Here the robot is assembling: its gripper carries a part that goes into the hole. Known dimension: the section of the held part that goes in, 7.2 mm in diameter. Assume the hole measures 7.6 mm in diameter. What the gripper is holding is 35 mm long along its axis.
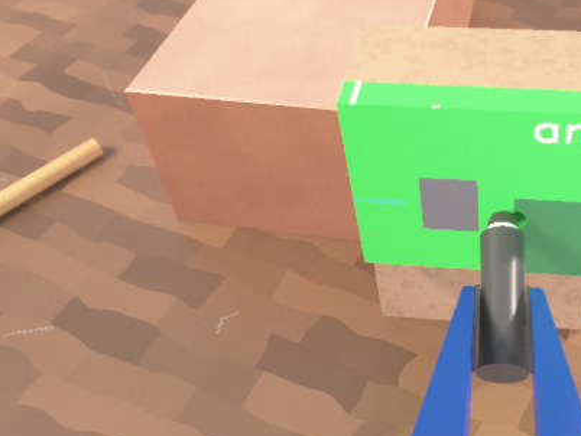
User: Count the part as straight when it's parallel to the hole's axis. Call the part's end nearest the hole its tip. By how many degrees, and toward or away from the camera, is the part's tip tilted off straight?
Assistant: 8.0 degrees, toward the camera.
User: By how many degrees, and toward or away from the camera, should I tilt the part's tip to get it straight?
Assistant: 8.0 degrees, away from the camera.
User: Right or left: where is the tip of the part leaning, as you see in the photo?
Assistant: left
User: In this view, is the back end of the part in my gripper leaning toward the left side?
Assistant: No
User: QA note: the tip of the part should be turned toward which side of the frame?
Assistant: Right
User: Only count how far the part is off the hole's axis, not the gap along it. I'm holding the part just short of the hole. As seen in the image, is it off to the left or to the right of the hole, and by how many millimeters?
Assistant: To the left, 1.7 mm
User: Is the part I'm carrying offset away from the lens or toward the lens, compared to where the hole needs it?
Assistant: It's offset toward the lens.
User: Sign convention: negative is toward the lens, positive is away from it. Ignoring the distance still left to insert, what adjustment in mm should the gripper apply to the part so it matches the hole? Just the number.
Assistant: 1.6
